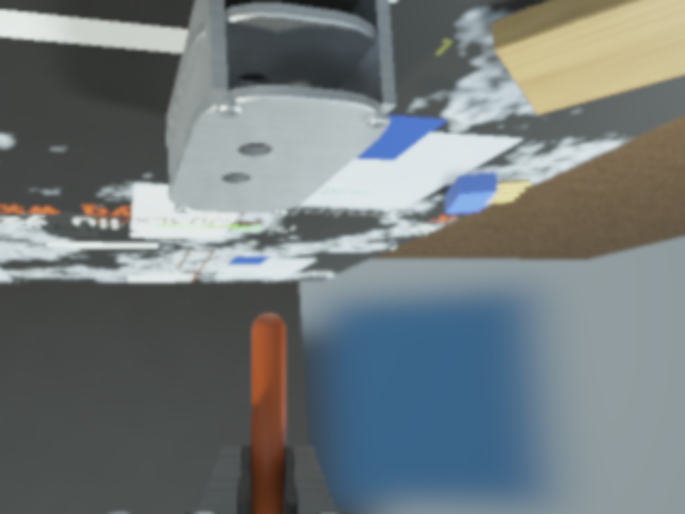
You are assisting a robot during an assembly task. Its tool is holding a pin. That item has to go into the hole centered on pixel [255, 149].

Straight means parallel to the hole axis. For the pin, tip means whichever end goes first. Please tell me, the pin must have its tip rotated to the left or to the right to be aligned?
To the left.
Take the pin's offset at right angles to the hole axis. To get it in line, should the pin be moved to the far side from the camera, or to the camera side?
To the camera side, 8.3 mm.
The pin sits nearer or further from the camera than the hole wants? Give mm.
Further, 8.3 mm.
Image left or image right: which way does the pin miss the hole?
Image right
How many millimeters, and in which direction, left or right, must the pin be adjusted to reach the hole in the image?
1.5 mm, left
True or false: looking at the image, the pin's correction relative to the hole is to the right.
False
